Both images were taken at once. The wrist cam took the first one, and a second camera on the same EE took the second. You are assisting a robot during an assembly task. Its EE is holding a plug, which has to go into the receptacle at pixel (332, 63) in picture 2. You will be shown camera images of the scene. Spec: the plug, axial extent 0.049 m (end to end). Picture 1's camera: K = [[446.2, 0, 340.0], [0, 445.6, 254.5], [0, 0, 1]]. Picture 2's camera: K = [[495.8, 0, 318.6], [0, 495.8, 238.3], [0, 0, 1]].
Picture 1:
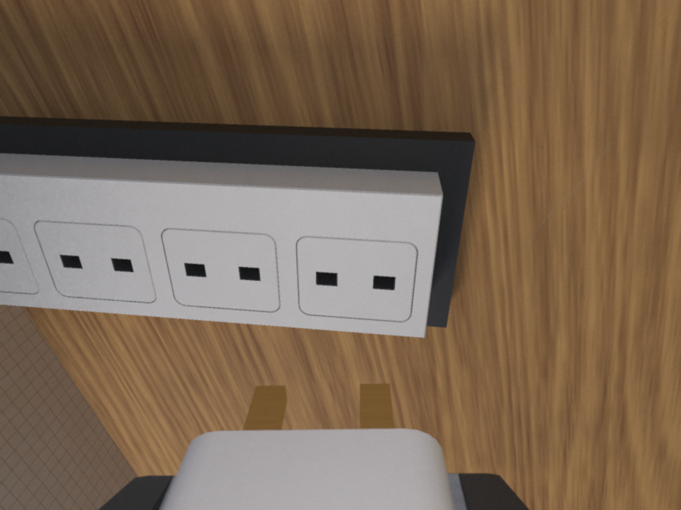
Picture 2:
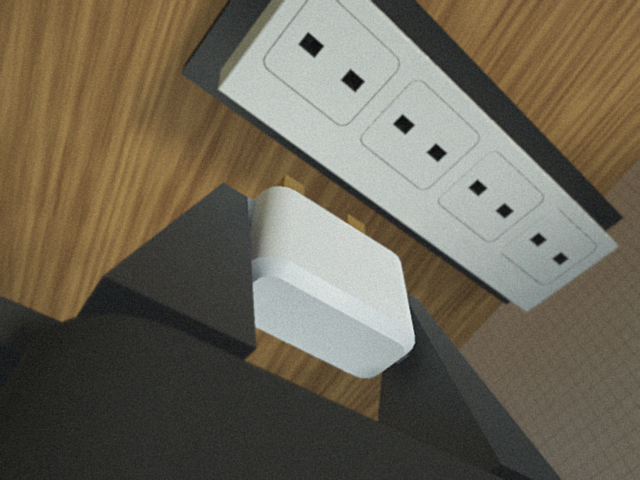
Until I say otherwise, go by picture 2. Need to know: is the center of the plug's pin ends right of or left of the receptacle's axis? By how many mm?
16.0 mm left
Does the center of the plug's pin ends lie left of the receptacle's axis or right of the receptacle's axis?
Left
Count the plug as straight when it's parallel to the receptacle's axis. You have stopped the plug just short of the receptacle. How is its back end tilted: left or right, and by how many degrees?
Left, 6°
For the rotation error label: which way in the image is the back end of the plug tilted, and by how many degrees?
Left, 6°
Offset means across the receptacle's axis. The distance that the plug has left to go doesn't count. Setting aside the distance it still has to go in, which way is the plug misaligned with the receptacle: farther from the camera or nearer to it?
Farther
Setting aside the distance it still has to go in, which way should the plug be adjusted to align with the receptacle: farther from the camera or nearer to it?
Nearer
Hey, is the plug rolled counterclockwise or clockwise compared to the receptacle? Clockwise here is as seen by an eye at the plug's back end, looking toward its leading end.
Counterclockwise
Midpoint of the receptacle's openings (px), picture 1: (355, 280)
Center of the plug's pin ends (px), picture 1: (323, 390)
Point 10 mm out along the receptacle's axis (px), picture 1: (352, 295)
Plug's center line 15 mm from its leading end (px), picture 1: (317, 447)
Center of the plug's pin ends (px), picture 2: (322, 203)
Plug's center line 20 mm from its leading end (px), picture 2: (322, 247)
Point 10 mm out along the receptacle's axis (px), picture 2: (335, 72)
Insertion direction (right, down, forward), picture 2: [-0.10, -0.60, 0.79]
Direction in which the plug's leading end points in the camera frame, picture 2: [0.01, -0.61, 0.79]
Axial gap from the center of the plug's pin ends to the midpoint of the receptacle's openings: 75.5 mm
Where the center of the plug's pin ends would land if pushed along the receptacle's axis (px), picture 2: (302, 103)
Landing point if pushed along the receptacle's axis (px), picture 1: (353, 234)
